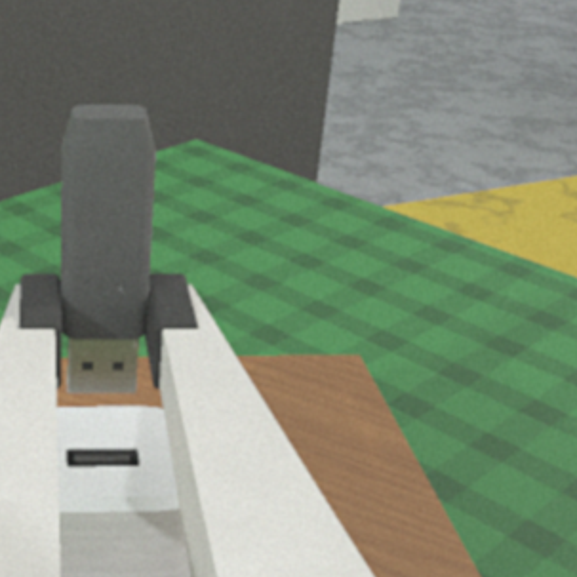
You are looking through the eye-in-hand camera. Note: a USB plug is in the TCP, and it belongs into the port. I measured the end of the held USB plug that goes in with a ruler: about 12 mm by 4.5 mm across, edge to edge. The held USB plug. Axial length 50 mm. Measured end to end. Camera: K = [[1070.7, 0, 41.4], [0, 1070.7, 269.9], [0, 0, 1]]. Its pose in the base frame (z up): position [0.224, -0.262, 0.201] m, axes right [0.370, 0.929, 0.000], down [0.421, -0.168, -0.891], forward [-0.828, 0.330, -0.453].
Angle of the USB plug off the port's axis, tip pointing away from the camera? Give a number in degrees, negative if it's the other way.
0
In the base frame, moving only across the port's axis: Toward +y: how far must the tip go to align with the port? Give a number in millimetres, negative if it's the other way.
-2.3
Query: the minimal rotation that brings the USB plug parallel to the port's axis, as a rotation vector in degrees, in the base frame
[0, 0, 0]
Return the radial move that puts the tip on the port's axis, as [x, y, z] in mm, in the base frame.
[6.1, -2.3, 0.0]
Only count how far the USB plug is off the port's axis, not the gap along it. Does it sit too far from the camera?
Yes.
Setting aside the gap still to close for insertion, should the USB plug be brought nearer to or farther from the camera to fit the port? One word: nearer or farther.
nearer
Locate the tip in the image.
(101, 387)
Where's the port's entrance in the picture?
(102, 457)
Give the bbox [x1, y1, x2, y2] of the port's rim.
[65, 447, 140, 467]
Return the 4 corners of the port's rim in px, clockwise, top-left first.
(65, 448), (137, 447), (140, 466), (66, 467)
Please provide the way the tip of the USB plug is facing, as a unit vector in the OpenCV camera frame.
[0.00, 0.89, 0.45]
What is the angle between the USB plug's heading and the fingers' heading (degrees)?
90°
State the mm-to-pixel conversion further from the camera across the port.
3.5
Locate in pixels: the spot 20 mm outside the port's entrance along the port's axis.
(105, 359)
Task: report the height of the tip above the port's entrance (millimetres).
10.3 mm
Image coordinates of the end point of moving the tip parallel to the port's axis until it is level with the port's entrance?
(99, 435)
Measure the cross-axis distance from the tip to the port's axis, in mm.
6.6 mm
